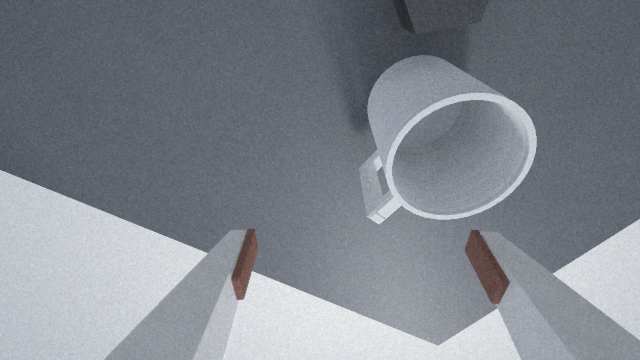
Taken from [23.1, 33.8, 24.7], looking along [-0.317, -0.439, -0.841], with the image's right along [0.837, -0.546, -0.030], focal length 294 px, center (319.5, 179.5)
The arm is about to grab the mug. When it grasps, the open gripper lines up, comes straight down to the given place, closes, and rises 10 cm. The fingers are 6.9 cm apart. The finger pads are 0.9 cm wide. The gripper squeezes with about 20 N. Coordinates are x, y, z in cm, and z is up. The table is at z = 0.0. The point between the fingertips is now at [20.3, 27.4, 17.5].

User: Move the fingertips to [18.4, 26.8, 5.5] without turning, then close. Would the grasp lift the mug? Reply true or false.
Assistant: false

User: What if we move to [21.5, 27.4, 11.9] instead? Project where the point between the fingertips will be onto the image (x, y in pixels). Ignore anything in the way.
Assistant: [371, 146]

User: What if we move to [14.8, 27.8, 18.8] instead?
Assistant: [219, 320]
